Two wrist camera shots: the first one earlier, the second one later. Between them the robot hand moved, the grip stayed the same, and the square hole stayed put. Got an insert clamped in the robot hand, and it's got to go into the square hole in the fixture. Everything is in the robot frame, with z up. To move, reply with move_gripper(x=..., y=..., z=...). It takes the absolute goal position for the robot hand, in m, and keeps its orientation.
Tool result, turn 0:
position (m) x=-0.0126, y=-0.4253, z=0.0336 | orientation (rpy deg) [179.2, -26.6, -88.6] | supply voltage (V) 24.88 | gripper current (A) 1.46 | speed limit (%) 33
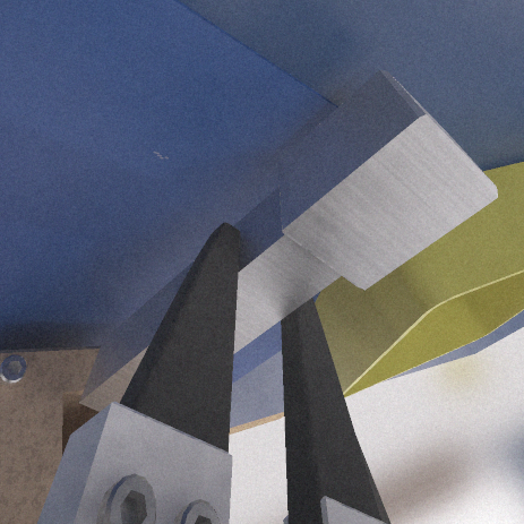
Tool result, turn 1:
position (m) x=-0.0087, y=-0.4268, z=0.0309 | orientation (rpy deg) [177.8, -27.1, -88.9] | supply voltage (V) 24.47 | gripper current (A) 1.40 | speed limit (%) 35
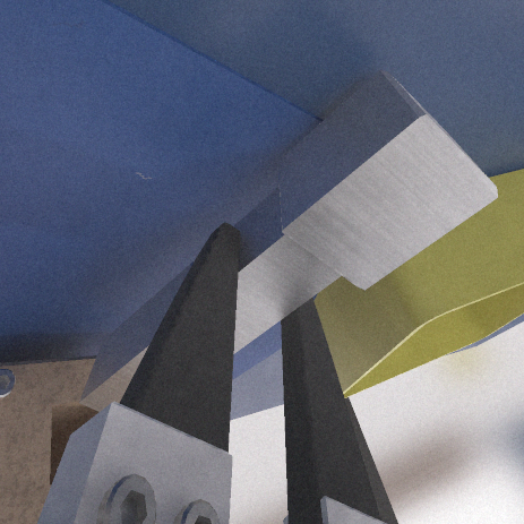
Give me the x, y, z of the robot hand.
x=-0.0087, y=-0.4268, z=0.0309

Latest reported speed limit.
35%
